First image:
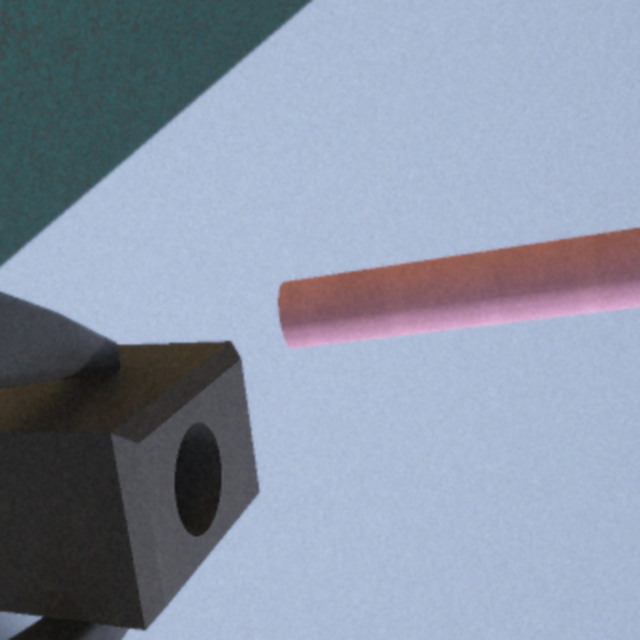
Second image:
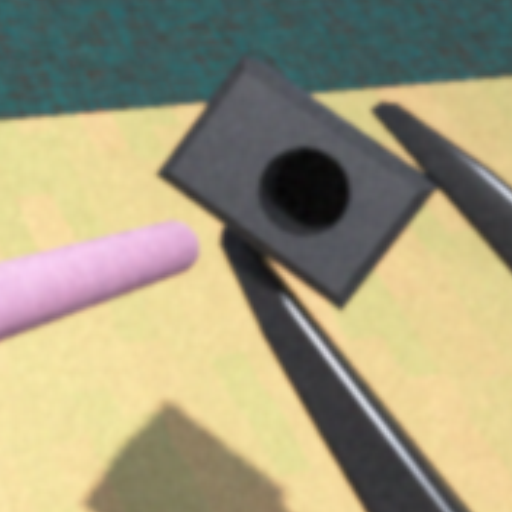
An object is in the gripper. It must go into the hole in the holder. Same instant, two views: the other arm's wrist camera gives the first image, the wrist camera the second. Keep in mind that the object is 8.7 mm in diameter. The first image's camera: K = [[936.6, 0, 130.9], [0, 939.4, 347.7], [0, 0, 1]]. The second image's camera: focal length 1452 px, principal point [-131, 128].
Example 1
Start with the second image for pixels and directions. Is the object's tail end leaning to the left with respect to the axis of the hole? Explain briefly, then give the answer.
Tip at [172, 247]
50 mm back along its center line: [71, 279]
If it were straight, that would be at [109, 274]
The difference has a component of 38.1 px to the left
At about 7.63 px/mm, that's 38.1 / 7.63 = 5.0 mm
Its tail end leans asin(5.0 / 50) = 6° that way, so its tip points to the right
Answer: yes
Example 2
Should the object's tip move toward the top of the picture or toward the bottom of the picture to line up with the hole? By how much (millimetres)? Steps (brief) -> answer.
Tip at [172, 247], hole at [303, 191]
Gap along the axis ≈ 11.0 mm
Pushed straight in, it lands at [183, 243]
Its miss has a component of 54.0 px toward the bottom of the picture
Scale that way ≈ 6.07 px/mm
Offset = 54.0 / 6.07 = 8.9 mm
Answer: up, 8.9 mm
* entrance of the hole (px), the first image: [199, 479]
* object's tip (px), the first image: [288, 315]
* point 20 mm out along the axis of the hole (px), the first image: [352, 485]
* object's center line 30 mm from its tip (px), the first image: [541, 280]
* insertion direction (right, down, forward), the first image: [-0.88, 0.03, 0.48]
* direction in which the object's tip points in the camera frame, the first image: [-0.89, 0.12, 0.43]
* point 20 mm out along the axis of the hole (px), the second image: [293, 196]
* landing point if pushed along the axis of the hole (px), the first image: [210, 318]
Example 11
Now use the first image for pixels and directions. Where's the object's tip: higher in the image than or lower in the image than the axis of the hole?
higher
